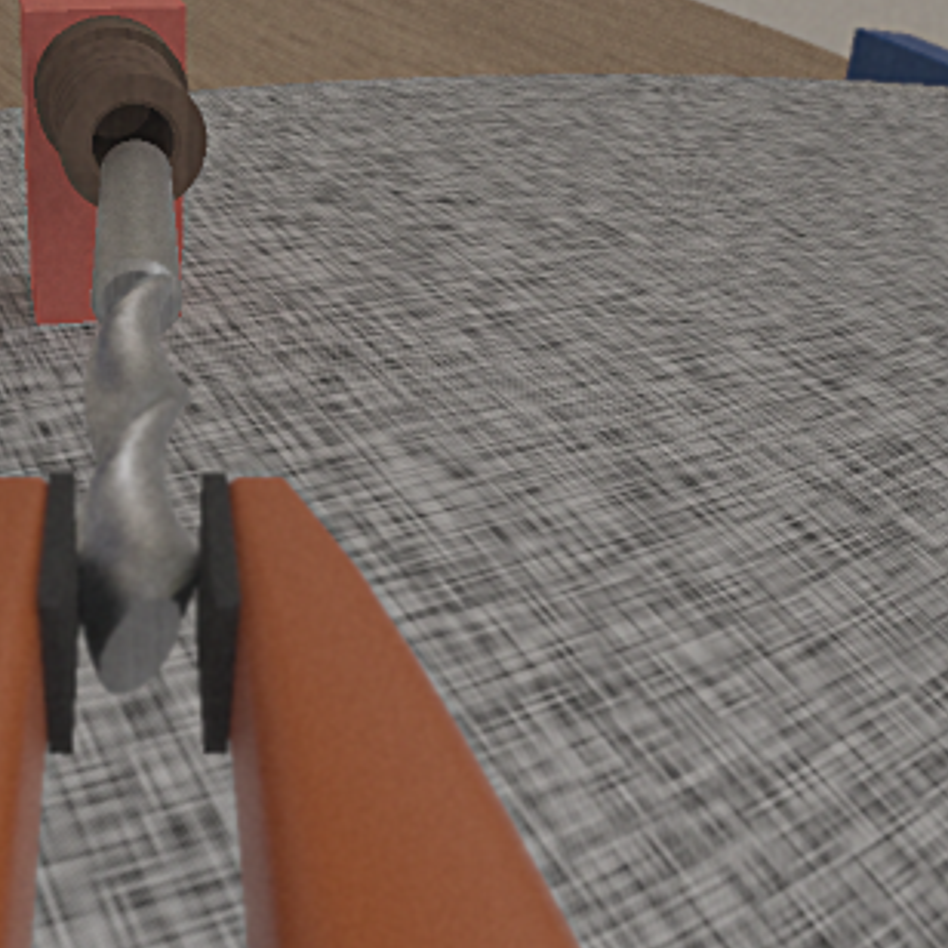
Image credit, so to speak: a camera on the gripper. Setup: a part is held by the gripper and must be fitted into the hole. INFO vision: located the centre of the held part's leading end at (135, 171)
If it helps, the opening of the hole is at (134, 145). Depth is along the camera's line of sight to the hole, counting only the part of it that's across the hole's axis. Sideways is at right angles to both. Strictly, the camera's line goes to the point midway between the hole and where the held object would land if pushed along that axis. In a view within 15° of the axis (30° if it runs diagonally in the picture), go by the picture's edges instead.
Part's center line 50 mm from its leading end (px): (136, 319)
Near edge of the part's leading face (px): (125, 146)
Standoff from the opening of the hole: 11 mm
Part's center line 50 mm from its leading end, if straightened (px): (197, 316)
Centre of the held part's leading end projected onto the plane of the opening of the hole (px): (126, 149)
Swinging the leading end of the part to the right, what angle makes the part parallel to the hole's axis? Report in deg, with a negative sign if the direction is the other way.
-7
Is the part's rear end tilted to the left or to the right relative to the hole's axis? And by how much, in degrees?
Left, 7 degrees
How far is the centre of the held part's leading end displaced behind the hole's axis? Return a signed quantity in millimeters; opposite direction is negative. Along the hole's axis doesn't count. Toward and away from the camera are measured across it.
0
